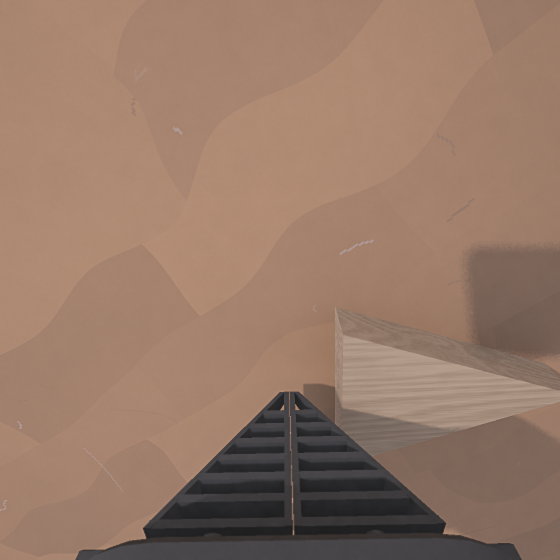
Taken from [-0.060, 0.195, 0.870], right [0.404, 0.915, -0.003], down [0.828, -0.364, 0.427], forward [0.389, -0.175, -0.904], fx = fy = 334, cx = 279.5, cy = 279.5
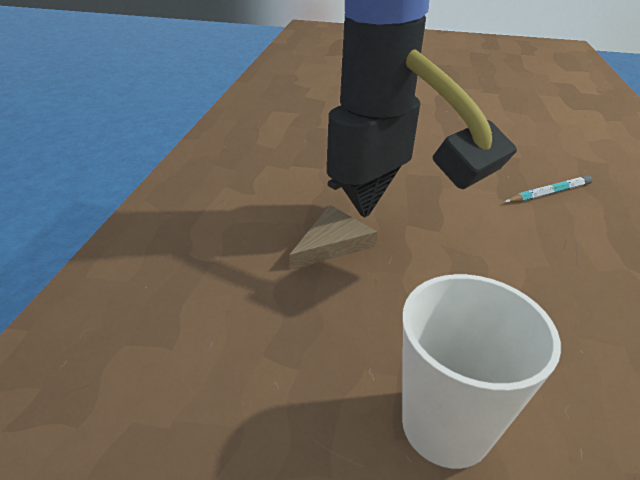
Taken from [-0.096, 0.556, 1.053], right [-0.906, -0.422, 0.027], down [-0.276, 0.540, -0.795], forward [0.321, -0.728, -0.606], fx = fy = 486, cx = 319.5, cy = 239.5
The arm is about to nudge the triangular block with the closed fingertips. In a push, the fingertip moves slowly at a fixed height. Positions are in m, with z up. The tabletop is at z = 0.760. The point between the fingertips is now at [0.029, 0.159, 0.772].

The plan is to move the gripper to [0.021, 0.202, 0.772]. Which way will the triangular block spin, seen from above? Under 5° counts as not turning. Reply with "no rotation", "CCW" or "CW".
CW

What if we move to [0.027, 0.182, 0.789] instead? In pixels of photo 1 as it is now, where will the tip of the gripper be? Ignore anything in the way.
[352, 409]

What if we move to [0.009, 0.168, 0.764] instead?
[290, 338]

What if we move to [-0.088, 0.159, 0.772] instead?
[105, 73]

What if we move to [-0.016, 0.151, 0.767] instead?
[216, 303]
